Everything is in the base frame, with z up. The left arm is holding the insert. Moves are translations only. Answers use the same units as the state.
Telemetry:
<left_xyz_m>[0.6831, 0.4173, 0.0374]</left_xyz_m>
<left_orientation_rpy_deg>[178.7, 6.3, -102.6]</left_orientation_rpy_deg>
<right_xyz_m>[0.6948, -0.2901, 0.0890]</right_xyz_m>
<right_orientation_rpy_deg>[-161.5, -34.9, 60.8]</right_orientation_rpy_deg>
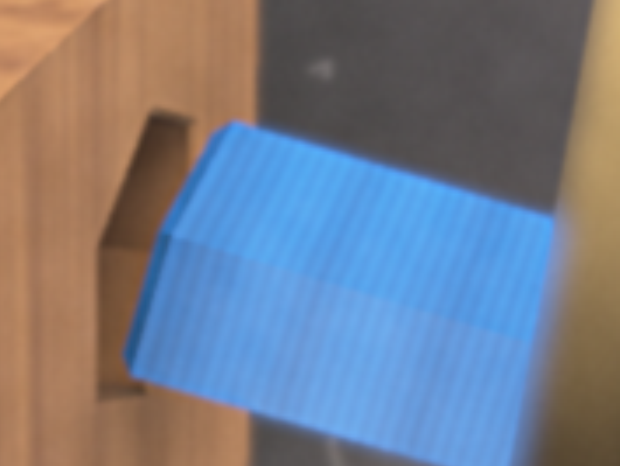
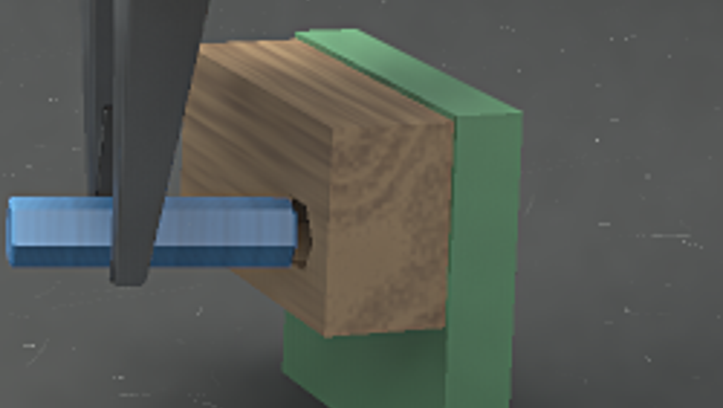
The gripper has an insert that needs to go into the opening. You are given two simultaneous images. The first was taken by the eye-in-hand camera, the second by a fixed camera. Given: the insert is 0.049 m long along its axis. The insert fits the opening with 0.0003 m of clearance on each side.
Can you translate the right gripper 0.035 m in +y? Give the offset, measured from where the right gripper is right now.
[0.0000, 0.0350, 0.0000]
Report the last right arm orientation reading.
[-161.5, -34.9, 60.8]
